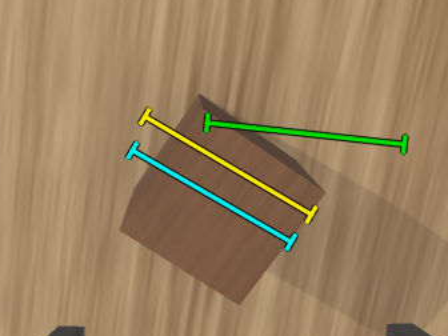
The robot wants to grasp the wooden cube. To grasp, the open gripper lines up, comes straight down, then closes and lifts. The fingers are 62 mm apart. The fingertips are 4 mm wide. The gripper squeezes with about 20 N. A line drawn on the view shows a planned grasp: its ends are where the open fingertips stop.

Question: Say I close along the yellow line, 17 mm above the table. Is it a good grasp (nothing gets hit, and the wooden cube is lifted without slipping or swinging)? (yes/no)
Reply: yes
